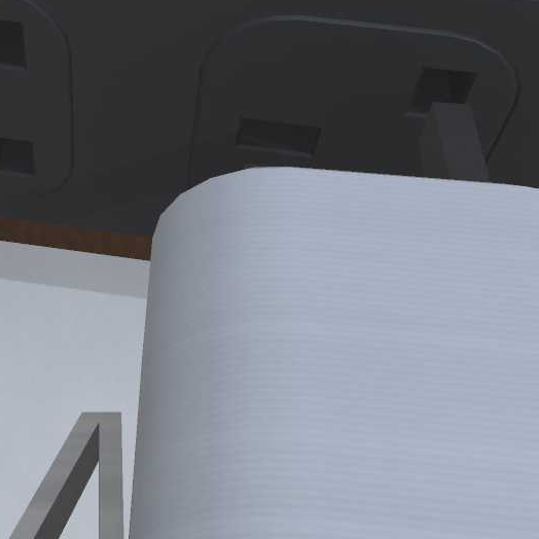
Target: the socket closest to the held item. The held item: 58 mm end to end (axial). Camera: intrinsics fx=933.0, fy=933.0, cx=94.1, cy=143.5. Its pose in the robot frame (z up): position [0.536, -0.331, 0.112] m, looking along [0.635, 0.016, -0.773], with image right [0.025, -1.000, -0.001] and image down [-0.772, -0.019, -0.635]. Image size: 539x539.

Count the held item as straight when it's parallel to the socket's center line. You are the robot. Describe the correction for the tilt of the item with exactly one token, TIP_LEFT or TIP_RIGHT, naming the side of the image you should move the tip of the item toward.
TIP_RIGHT

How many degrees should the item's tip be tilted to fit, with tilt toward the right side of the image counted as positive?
4.3°

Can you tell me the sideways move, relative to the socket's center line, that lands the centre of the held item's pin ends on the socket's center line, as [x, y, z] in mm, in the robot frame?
[0.0, 0.0, -0.4]

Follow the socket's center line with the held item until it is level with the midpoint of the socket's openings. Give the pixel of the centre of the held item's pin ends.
x=337, y=143

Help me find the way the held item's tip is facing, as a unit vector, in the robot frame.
[0.99, -0.08, -0.09]

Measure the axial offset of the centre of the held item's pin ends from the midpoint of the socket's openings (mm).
5.8 mm

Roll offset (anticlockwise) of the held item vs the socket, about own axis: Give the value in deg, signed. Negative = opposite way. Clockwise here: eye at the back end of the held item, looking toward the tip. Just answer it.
0.0

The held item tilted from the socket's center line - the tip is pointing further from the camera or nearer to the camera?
Further

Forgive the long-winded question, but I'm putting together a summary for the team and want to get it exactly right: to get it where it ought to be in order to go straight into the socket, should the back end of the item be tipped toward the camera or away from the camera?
Away

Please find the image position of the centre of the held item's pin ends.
x=338, y=179

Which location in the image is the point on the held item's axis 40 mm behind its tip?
x=373, y=500

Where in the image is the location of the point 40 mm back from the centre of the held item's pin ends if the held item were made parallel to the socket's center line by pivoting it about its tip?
x=340, y=511

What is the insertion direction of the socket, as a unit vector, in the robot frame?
[0.99, -0.13, 0.00]

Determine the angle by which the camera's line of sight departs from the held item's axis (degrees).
47.7 deg

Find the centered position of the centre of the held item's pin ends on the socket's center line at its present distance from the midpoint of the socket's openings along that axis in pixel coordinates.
x=337, y=181

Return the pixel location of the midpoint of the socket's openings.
x=337, y=145
